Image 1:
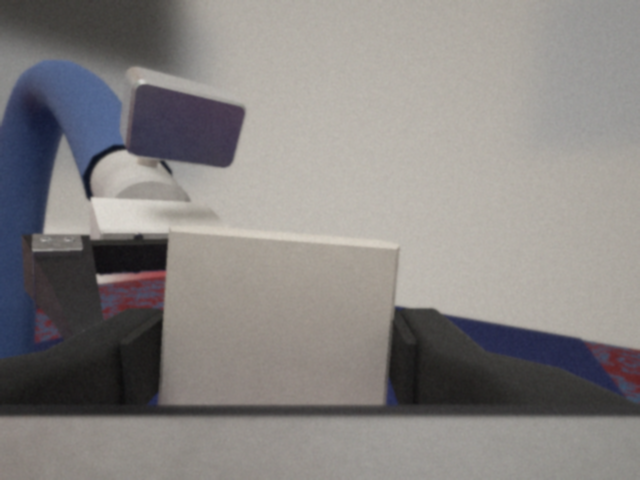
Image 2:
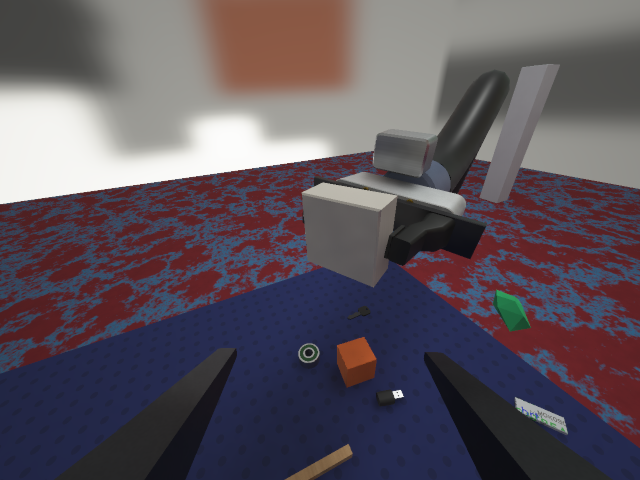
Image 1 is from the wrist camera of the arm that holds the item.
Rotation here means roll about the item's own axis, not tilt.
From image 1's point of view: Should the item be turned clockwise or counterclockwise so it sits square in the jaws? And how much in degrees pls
counterclockwise, 5°
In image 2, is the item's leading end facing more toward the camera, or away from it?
toward
